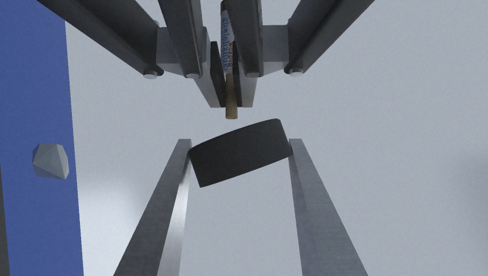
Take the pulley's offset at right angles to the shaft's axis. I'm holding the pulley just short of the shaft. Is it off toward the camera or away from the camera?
It's off toward the camera.
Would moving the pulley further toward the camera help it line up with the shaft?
No
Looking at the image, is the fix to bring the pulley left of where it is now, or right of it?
The fix is to bring it left.
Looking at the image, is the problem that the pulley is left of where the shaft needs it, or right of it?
It's right of it.
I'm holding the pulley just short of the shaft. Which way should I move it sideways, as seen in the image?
Left.
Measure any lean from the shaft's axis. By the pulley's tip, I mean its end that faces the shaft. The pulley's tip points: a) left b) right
a
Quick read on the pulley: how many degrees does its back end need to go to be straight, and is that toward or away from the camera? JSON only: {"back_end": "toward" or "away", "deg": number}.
{"back_end": "toward", "deg": 5}
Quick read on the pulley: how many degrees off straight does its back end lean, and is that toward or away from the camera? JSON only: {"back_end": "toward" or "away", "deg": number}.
{"back_end": "away", "deg": 5}
